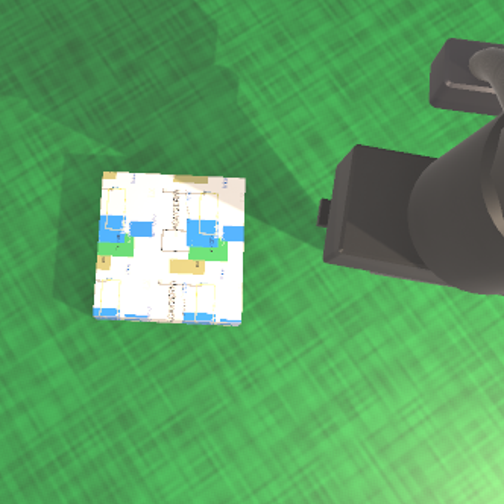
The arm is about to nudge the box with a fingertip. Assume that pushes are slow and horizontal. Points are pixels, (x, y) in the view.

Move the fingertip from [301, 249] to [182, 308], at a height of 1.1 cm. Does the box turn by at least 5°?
Yes
